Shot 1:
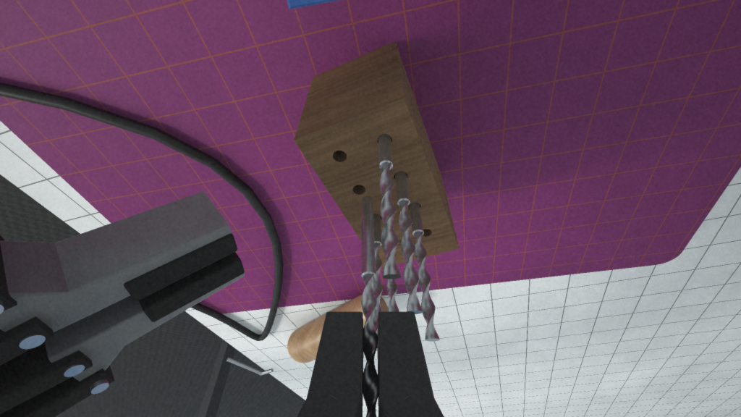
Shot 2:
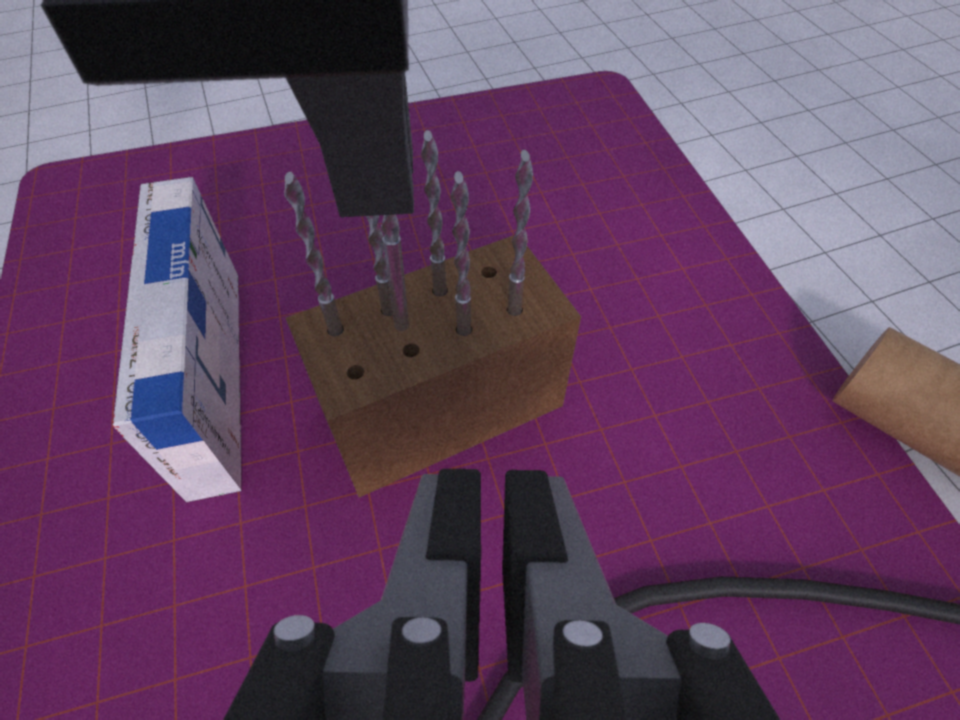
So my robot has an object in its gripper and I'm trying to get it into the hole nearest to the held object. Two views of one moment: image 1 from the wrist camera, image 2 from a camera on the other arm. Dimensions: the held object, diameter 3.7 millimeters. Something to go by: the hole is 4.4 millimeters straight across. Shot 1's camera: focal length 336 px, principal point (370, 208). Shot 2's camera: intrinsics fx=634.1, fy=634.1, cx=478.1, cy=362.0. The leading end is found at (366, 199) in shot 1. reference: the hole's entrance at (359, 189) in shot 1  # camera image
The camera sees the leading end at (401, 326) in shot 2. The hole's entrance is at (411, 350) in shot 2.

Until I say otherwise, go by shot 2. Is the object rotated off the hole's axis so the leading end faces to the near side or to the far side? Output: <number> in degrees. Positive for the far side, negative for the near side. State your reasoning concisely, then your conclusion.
Leading end at (401, 326)
30 mm back along its center line: (390, 234)
If it were straight, that would be at (387, 236)
The difference has a component of 1.9 px to the far side
At about 3.37 px/mm, that's 1.9 / 3.37 = 0.6 mm
Its back end leans asin(0.6 / 30) = 1° that way, so its leading end points to the near side
Final answer: -1
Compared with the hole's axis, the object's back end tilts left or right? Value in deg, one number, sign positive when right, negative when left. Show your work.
Leading end at (401, 326)
30 mm back along its center line: (390, 234)
If it were straight, that would be at (387, 236)
The difference has a component of 4.0 px right
At about 4.84 px/mm, that's 4.0 / 4.84 = 0.8 mm
Its back end leans asin(0.8 / 30) = 2° that way, so its leading end points left
Final answer: +2
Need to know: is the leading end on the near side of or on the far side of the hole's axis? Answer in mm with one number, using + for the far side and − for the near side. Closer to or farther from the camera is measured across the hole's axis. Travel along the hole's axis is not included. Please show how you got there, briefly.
Shot 2: leading end at (401, 326), hole at (411, 350)
Shot 1: leading end at (366, 199), hole at (359, 189)
Let g be the gap along the axis, d the offset away from shot 2's camera, and s the offset to the right in shot 2
s ≈ -1.3 mm
In shot 2 it looks 6.2 mm out along the axis: 0.59 g + 0.8 d + 0.01 s = 6.2
In shot 1 it looks 3.0 mm out along the axis: 0.65 g - 0.13 d + 0.75 s = 3.0
Solving: g = 6.7 mm, d = 2.8 mm
Final answer: +2.8
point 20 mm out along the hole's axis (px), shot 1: (357, 234)
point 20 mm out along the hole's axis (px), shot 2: (403, 298)
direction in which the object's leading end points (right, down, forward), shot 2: [-0.02, 0.59, 0.81]
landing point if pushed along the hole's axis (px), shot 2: (404, 342)
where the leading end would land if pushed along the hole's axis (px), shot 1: (367, 186)
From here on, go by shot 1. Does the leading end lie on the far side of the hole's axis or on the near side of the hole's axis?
near side
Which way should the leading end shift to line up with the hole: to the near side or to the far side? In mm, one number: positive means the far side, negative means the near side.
+1.7
